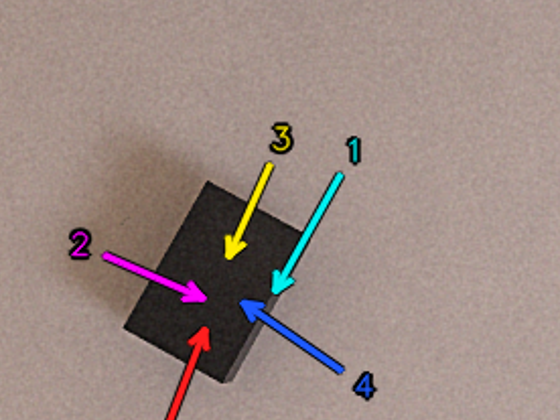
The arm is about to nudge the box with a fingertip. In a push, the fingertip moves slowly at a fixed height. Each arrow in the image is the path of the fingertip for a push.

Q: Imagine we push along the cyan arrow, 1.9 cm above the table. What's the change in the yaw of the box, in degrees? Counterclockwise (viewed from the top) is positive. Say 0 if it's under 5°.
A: -28

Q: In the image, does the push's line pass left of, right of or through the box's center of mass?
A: Right of it

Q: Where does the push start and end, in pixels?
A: From (340, 175) to (275, 290)
